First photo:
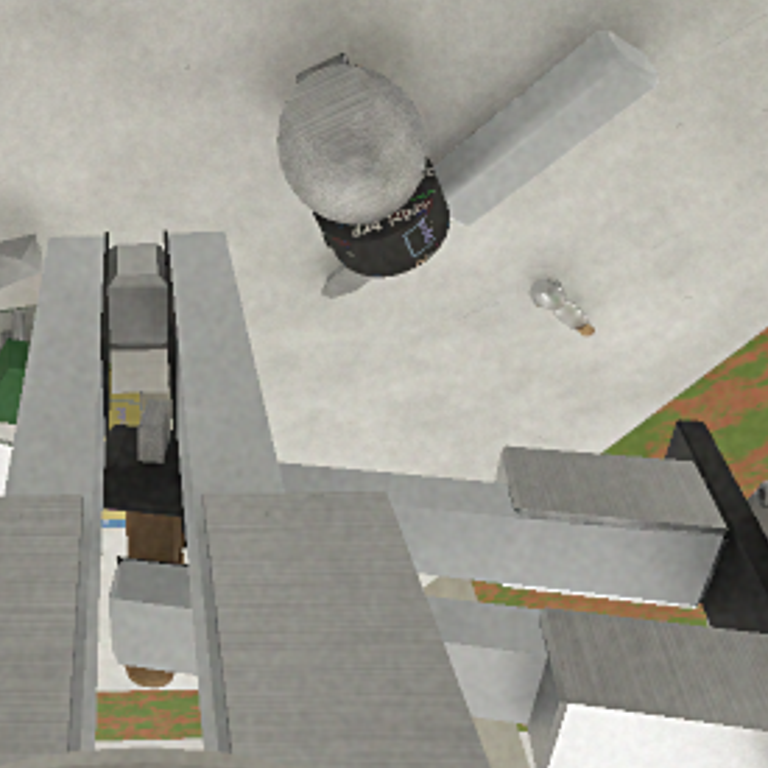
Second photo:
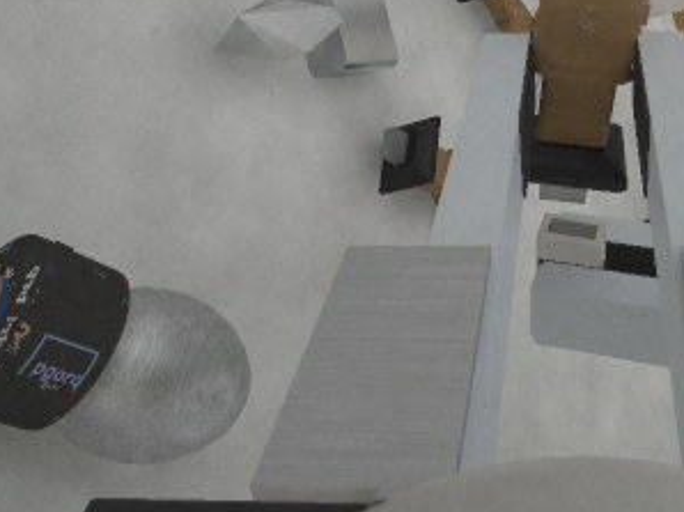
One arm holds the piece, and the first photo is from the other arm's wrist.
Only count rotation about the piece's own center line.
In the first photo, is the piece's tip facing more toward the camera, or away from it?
Toward
